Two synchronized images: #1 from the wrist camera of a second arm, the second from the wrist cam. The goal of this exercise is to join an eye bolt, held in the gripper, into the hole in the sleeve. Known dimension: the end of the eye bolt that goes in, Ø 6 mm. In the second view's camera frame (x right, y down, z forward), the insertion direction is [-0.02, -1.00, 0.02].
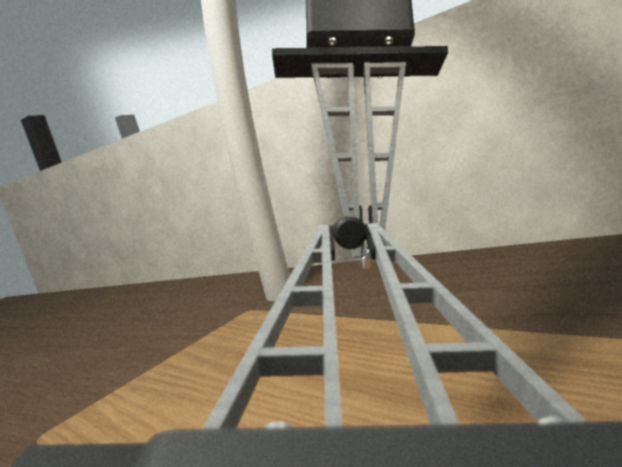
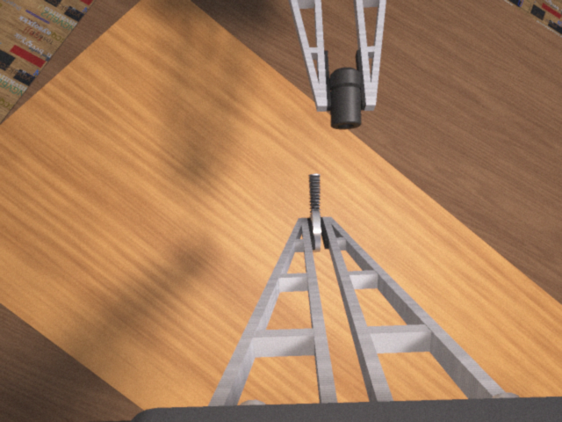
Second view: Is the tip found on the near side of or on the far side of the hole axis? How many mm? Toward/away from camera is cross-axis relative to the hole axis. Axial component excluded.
11.4 mm to the far side

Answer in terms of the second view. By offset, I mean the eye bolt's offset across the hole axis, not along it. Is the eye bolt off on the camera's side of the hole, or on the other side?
the other side

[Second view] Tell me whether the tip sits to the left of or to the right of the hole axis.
left

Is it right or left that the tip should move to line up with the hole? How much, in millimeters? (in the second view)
14.6 mm right

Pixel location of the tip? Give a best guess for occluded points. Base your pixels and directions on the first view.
(372, 255)

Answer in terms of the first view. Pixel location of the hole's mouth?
(347, 231)

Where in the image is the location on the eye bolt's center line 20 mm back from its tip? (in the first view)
(367, 251)

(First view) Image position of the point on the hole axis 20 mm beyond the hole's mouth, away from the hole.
(344, 229)

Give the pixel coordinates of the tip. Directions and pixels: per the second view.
(314, 174)

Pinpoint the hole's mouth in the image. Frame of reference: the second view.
(345, 126)

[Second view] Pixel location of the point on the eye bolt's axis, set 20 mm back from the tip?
(315, 216)

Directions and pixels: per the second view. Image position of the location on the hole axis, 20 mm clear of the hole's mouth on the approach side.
(346, 171)

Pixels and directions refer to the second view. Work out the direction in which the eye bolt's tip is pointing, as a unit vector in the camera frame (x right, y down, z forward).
[-0.02, -1.00, 0.02]

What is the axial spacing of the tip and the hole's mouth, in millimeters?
19.4

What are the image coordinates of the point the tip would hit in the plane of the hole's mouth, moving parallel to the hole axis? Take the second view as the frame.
(313, 133)

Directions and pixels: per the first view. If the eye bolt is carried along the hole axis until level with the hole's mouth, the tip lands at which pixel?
(377, 259)

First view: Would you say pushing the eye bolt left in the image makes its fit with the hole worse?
No

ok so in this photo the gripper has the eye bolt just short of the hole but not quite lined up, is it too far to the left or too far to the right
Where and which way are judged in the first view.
too far to the right
